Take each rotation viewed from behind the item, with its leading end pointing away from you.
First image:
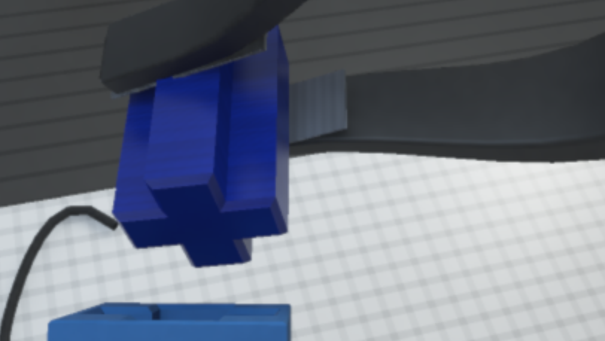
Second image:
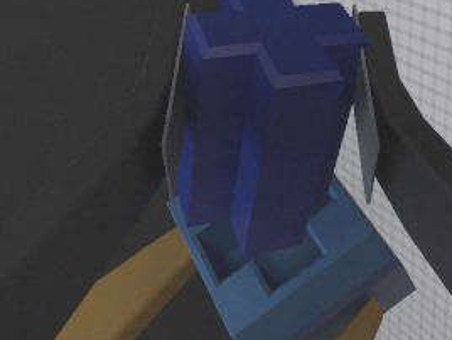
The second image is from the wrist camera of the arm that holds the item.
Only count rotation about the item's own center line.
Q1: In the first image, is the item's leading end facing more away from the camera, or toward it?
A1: Toward

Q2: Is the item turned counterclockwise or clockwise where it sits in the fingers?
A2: Counterclockwise

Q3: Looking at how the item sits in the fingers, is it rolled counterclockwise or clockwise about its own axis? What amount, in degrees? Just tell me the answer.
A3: Counterclockwise, 19°
